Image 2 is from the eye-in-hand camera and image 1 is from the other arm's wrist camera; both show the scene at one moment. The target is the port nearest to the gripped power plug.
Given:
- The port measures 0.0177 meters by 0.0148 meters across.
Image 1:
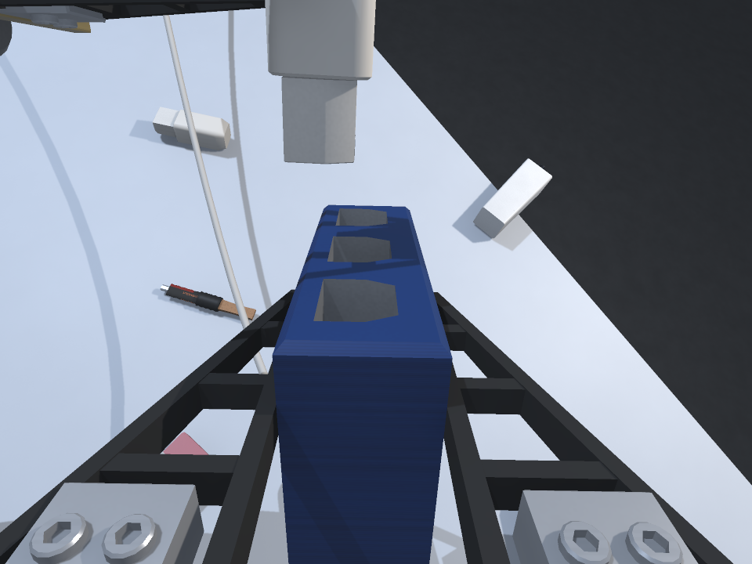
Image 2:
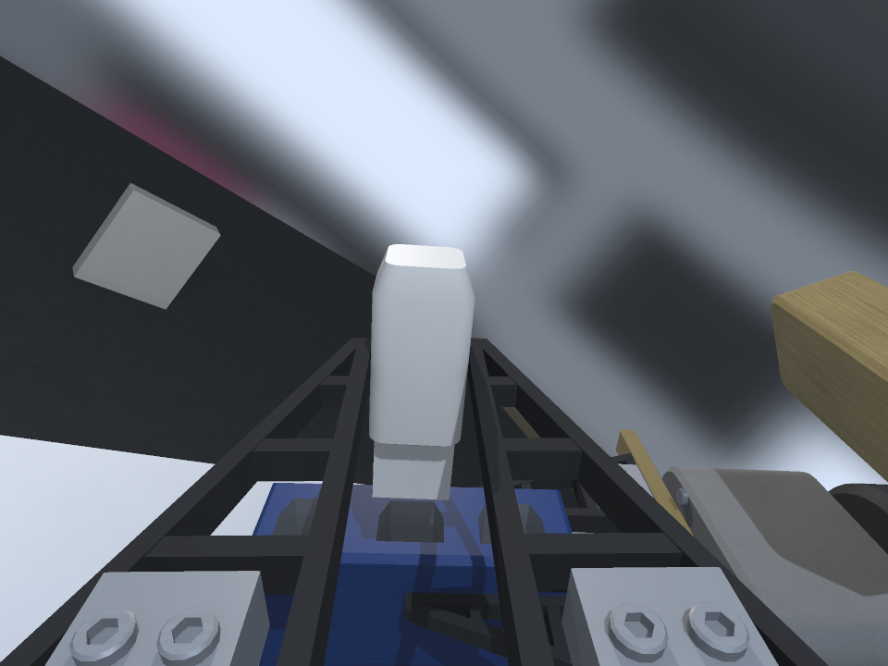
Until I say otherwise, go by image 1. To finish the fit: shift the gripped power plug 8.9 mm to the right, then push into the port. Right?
Not yet. Tilt the gripped power plug's back end 2.3° further from the camera, pivoting on its tip. Then make that move, and push it straight in.
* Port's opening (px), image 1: (360, 248)
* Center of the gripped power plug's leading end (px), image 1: (322, 155)
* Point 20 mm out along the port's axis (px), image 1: (361, 165)
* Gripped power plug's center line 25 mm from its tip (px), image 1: (322, 29)
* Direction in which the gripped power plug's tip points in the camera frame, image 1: [-0.05, 0.90, 0.44]
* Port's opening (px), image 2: (411, 520)
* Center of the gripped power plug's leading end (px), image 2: (411, 478)
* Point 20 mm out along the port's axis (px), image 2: (412, 461)
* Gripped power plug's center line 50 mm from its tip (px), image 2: (424, 280)
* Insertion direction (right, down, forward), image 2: [-0.03, 0.91, 0.42]
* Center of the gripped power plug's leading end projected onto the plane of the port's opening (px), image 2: (410, 546)
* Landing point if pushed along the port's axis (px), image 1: (324, 248)

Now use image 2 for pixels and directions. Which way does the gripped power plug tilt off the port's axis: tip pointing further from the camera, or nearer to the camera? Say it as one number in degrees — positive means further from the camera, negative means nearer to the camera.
-1.7

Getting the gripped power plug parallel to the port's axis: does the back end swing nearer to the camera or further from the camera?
Nearer

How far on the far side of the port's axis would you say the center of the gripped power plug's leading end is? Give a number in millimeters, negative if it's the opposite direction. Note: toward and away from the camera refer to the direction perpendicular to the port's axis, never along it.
-8.9
